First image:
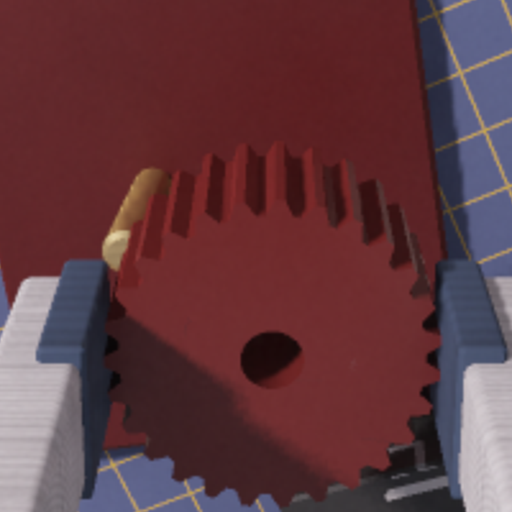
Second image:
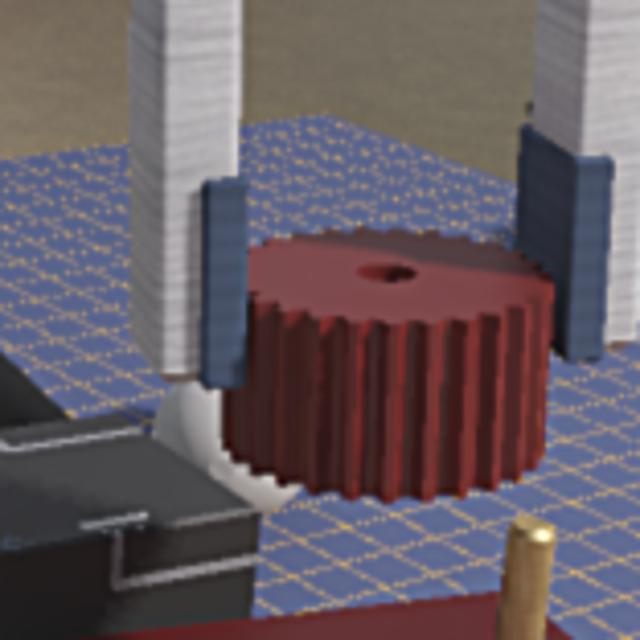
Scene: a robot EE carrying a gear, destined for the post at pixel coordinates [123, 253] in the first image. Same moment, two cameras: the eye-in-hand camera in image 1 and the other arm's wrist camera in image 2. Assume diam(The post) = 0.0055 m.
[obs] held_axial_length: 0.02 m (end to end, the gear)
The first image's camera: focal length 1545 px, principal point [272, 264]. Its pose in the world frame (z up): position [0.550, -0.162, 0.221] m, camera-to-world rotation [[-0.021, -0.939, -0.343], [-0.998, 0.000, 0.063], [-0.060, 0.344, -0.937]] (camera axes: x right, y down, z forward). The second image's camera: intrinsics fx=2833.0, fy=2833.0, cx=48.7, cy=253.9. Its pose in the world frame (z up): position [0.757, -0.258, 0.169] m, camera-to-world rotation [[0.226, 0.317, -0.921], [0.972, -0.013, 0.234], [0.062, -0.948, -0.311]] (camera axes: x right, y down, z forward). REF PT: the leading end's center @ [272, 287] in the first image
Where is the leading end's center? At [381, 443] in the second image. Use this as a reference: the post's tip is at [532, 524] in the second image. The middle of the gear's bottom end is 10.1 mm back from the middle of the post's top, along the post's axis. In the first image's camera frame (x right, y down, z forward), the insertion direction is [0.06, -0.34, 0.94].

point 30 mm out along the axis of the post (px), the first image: [80, 350]
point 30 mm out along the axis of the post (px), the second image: [564, 270]
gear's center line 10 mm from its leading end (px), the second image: [384, 357]
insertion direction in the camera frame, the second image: [-0.06, 0.95, 0.31]
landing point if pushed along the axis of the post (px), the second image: [372, 528]
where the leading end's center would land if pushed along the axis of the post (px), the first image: [277, 257]
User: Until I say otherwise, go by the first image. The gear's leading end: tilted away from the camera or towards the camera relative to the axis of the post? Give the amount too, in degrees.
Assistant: 1 deg towards
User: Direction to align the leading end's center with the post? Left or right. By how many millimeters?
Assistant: 18.1 mm left
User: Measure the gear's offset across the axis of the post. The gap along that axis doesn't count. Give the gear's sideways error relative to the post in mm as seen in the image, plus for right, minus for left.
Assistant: +18.1 mm
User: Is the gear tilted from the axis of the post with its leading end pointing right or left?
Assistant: left
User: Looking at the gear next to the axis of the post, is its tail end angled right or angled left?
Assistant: right
